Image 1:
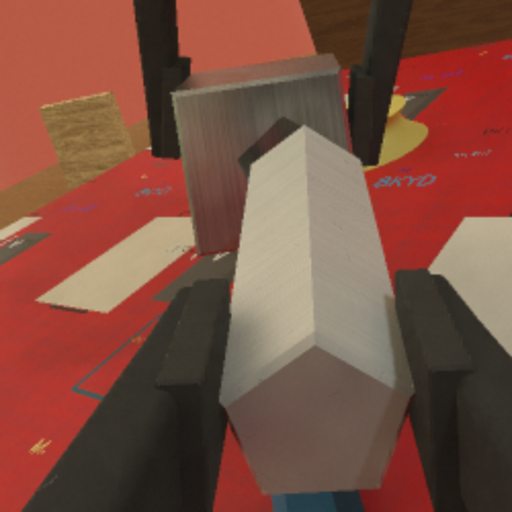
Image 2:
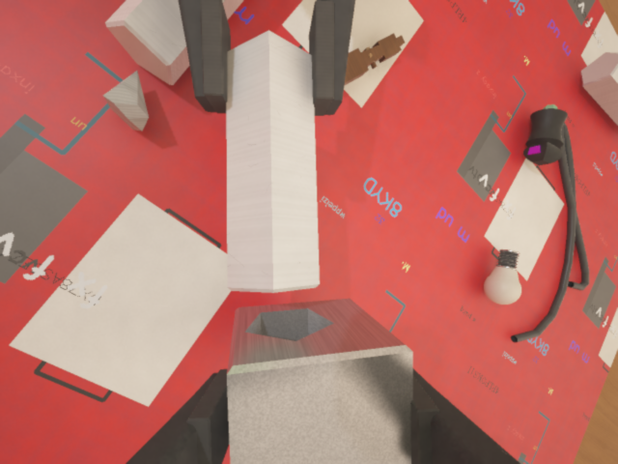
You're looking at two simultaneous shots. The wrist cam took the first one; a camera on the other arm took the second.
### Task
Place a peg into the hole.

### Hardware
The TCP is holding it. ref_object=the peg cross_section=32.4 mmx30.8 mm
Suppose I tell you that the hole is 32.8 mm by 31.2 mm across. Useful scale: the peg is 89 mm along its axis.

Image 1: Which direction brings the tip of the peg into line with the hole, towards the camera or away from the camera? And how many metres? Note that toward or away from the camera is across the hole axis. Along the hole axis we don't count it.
0.001 m away
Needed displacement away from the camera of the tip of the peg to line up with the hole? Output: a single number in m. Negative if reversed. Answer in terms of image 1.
0.001
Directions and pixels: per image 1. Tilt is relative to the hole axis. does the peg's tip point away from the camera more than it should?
no
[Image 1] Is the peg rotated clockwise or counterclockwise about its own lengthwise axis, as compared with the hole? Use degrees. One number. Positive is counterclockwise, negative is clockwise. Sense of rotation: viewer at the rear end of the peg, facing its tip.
-5.6
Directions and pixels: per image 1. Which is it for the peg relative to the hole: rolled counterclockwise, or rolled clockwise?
Clockwise
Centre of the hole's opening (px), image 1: [290, 168]
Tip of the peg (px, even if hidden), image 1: [306, 176]
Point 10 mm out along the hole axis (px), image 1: [289, 178]
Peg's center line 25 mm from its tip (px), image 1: [308, 220]
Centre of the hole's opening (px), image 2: [288, 322]
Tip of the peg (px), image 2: [274, 287]
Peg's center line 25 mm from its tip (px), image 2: [273, 221]
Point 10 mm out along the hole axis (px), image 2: [288, 296]
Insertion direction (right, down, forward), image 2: [0.02, 1.00, 0.07]
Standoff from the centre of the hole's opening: 0.014 m
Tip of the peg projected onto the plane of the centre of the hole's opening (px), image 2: [275, 324]
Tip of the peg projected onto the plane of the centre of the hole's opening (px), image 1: [305, 163]
